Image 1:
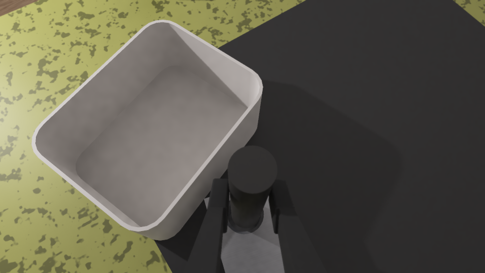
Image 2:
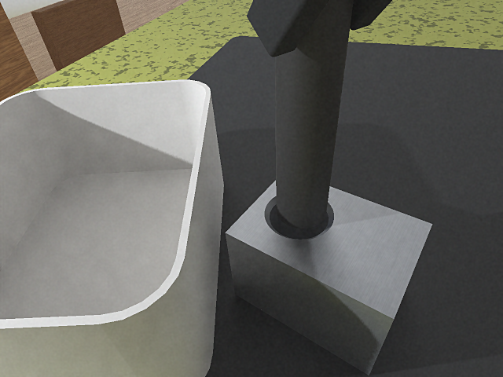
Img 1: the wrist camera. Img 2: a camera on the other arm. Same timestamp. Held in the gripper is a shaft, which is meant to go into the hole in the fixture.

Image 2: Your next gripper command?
It's lined up and straight, so push it straight in.
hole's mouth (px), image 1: [244, 213]
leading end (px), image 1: [245, 213]
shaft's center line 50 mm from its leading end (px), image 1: [247, 198]
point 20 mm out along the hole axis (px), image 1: [244, 208]
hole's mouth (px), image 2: [298, 213]
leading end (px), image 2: [301, 210]
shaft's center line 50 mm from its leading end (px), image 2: [307, 91]
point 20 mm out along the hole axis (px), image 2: [301, 174]
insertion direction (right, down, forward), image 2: [0.05, 0.75, 0.66]
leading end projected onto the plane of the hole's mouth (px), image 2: [301, 212]
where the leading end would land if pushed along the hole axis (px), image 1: [245, 213]
